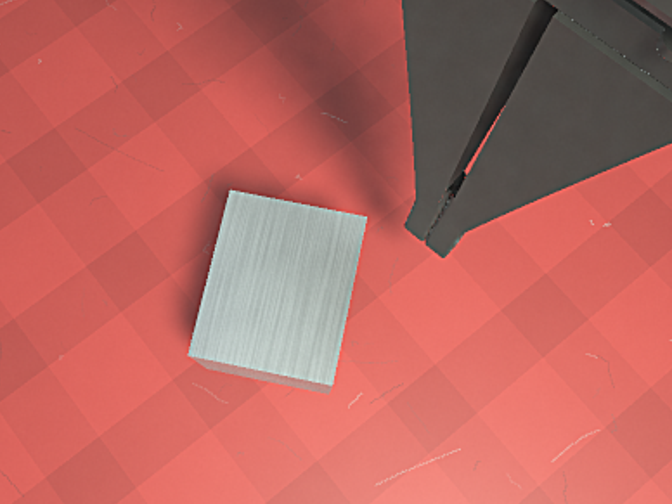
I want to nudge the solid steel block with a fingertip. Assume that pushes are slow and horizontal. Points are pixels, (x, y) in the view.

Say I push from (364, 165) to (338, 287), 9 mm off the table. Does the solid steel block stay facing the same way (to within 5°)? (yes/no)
no
